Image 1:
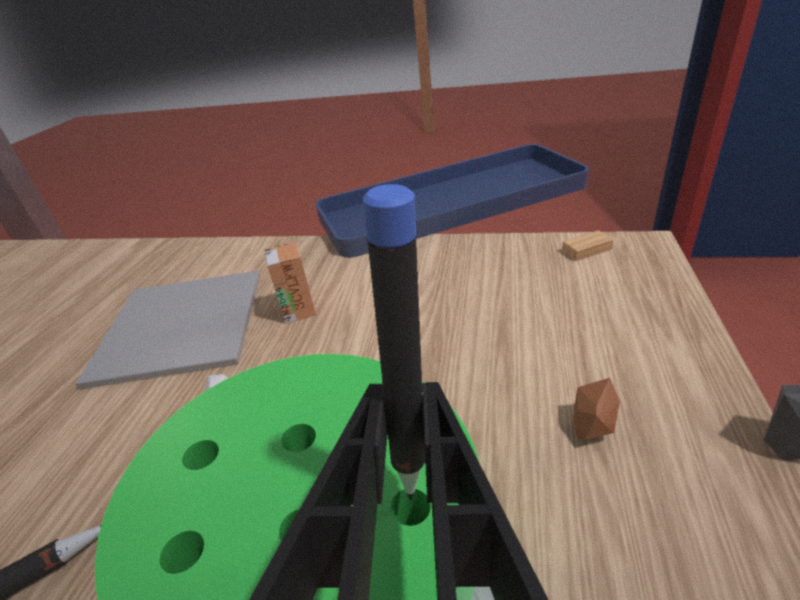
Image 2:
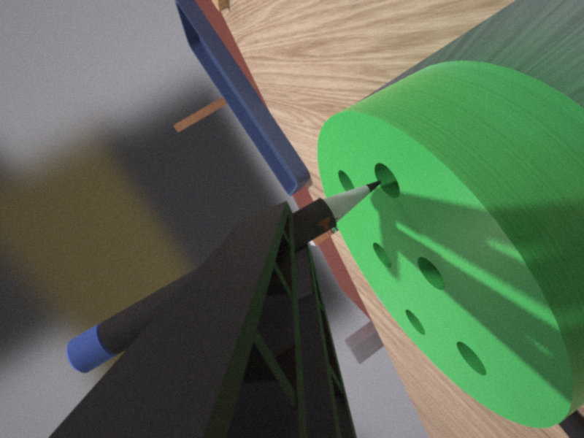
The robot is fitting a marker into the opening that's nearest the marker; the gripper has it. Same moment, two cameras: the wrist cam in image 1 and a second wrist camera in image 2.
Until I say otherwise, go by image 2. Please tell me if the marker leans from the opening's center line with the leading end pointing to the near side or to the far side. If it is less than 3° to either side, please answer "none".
none
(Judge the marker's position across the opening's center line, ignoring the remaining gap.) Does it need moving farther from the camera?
No.
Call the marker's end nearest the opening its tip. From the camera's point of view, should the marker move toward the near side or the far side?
Toward the near side.
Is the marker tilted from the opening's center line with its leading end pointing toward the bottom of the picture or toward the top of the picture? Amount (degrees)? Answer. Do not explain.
0°
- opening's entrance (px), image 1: (410, 506)
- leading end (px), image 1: (410, 499)
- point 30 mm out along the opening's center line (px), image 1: (407, 450)
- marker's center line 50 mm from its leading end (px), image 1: (403, 394)
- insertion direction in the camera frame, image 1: [0.04, 0.82, 0.57]
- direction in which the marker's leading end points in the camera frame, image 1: [0.06, 0.83, 0.55]
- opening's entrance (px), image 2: (386, 180)
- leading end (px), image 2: (380, 181)
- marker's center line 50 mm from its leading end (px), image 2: (253, 255)
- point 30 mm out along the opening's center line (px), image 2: (311, 223)
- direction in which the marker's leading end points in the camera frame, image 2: [0.86, -0.49, 0.14]
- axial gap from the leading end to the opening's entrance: 1.5 mm
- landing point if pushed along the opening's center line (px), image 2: (383, 179)
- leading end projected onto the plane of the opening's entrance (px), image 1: (410, 501)
